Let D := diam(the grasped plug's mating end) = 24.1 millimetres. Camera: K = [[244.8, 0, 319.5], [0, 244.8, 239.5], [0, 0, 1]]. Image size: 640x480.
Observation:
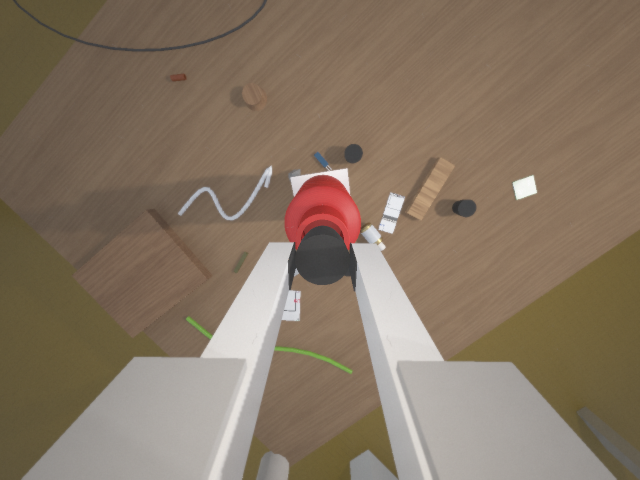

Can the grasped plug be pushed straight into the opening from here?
Yes. It's lined up and straight, so guide it straight in.
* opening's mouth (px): (322, 240)
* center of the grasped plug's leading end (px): (322, 243)
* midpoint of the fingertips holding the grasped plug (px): (322, 254)
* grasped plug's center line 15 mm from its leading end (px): (322, 254)
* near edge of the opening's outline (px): (322, 219)
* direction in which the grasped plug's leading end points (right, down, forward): [0.01, -0.34, 0.94]
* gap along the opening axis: 5.6 mm
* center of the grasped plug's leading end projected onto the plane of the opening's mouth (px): (322, 240)
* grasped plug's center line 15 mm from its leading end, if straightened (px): (322, 254)
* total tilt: 0.1°
